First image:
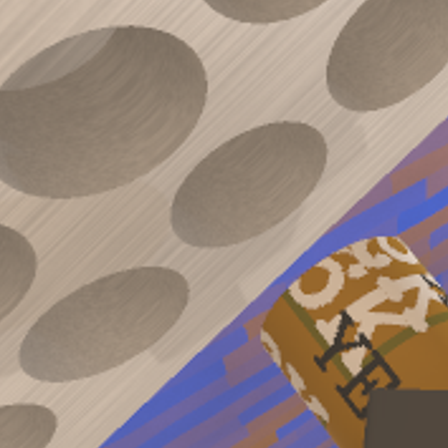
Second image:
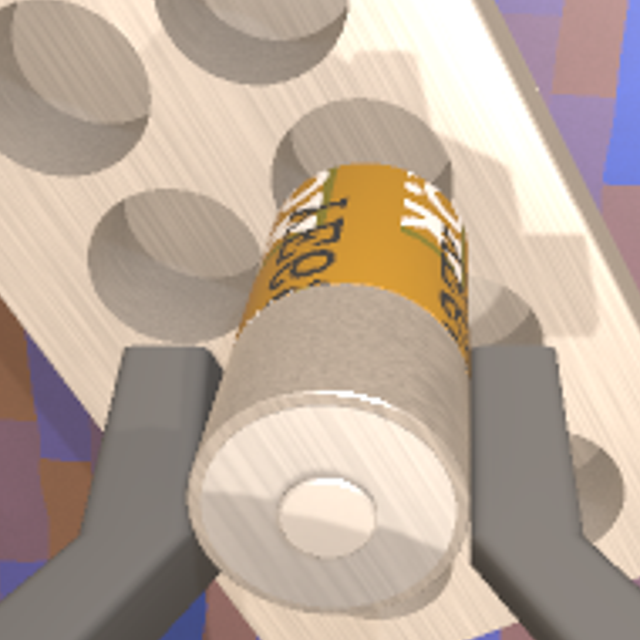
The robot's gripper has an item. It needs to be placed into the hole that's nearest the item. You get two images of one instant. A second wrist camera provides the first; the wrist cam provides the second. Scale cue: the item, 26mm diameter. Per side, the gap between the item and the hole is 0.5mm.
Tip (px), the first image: (335, 294)
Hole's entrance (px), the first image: (252, 187)
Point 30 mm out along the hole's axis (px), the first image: (364, 327)
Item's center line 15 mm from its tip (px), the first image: (393, 368)
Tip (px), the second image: (369, 252)
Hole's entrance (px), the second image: (362, 183)
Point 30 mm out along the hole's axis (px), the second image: (343, 285)
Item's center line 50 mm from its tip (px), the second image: (328, 511)
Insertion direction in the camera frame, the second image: [0.00, -0.41, 0.91]
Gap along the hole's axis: 21.8 mm
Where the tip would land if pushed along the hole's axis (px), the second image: (380, 182)
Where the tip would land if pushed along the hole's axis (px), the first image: (257, 195)
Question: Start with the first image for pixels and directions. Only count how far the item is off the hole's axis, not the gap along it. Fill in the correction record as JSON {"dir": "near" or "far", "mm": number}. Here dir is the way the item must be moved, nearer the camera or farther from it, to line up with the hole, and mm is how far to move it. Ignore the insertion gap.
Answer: {"dir": "near", "mm": 2.6}
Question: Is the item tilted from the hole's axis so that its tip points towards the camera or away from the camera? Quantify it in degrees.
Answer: 0.0 degrees
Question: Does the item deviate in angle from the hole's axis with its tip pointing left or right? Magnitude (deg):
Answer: 0.0 degrees
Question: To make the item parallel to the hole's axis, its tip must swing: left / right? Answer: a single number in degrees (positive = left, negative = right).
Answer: 0.0
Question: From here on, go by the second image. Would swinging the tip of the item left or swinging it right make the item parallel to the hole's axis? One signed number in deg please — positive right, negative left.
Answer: 0.0
